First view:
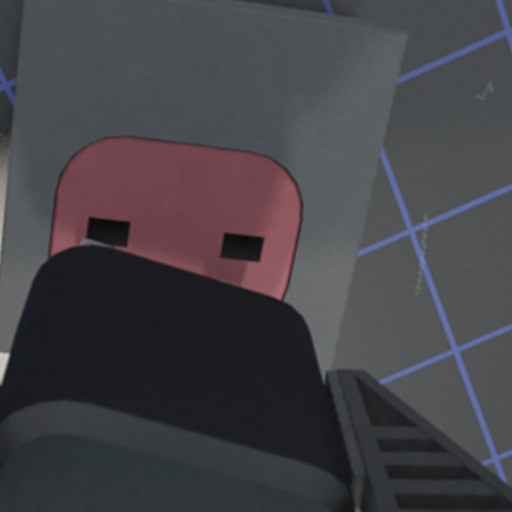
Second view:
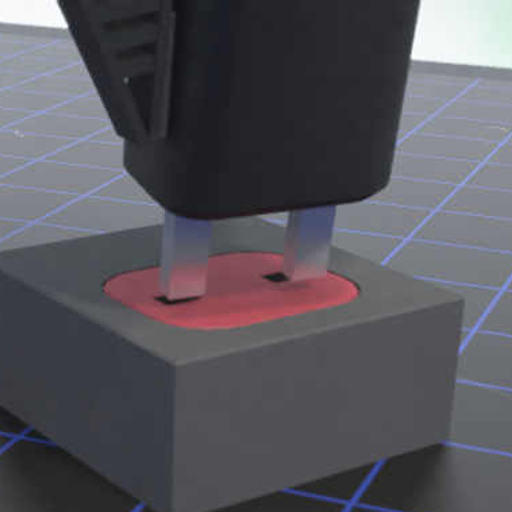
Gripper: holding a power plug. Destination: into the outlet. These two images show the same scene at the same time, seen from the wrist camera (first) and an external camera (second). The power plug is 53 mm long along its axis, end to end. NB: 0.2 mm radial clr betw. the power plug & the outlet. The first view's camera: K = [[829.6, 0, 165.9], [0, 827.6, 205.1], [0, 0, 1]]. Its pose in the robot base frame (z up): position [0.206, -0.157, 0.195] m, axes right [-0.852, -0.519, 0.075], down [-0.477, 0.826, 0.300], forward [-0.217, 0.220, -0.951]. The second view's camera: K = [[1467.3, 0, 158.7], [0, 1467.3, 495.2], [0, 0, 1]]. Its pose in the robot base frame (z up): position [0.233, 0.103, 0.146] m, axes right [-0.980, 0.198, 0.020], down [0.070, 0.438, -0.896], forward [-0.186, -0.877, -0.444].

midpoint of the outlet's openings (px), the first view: (175, 240)
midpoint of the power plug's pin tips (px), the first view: (163, 272)
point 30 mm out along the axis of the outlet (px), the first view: (195, 319)
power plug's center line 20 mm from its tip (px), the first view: (162, 346)
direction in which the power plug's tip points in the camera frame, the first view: [0.00, -0.45, 0.89]
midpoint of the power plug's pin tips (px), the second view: (243, 285)
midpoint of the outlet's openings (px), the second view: (231, 287)
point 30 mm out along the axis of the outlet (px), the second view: (239, 103)
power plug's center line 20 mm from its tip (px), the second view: (256, 169)
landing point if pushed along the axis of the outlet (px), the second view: (242, 296)
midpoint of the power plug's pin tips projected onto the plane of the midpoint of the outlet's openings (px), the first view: (162, 267)
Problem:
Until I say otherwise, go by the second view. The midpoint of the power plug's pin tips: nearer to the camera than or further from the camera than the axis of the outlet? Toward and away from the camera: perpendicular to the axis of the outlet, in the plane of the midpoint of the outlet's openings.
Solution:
nearer
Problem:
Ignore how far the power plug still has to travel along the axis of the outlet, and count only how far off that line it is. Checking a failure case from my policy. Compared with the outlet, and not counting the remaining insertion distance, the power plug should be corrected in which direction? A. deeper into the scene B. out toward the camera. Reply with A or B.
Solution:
A
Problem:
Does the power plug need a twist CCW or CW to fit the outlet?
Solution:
It needs an 11° twist CCW.
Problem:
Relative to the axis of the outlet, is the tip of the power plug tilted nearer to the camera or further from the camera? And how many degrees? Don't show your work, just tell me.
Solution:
10° further
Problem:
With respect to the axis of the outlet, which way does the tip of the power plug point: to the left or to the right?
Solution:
left
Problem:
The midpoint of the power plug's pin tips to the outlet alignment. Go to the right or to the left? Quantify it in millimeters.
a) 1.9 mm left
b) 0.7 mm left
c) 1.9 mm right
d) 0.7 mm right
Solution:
a
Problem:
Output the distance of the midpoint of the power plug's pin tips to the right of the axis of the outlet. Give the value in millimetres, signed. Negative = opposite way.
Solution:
+1.9
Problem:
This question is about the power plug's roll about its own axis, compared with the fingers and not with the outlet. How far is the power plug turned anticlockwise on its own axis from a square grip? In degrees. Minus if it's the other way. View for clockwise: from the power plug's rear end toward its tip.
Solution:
-19
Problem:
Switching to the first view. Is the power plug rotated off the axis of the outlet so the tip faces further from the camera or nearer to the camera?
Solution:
nearer
